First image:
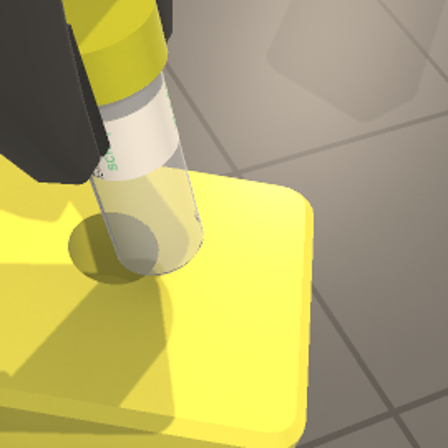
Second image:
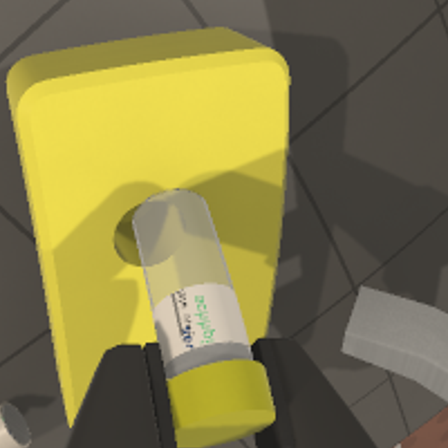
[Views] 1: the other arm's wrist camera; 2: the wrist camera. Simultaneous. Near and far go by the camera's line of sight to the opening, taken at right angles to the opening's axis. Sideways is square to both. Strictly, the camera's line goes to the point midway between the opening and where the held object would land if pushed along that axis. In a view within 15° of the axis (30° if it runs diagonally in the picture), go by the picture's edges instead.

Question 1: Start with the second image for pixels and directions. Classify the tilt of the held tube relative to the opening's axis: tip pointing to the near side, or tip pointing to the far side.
near side

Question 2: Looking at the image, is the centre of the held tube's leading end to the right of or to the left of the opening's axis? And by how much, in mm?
5.2 mm right

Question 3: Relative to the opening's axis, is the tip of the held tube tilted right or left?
right

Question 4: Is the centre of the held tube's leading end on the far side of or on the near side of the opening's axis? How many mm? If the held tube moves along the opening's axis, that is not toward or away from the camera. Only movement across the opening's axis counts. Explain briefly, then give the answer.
The second image: tip at [168, 212], opening at [150, 234]
The first image: tip at [160, 246], opening at [113, 247]
Let g be the gap along the axis, d the offset away from the second image's camera, and s the offset to the right in the second image
s ≈ 5.2 mm
In the second image it looks -1.8 mm out along the axis: 0.59 g + 0.8 d - 0.03 s = -1.8
In the first image it looks 1.1 mm out along the axis: 0.62 g - 0.3 d - 0.72 s = 1.1
Solving: g = 5.0 mm, d = -5.8 mm
So: 5.8 mm to the near side
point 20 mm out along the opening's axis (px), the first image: [124, 161]
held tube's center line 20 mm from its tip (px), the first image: [129, 145]
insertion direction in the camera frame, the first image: [-0.08, 0.52, 0.85]
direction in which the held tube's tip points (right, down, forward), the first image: [0.26, 0.63, 0.74]
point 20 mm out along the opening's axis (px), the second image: [185, 298]
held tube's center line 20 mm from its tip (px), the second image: [195, 309]
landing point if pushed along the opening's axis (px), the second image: [159, 198]
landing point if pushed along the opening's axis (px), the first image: [157, 266]
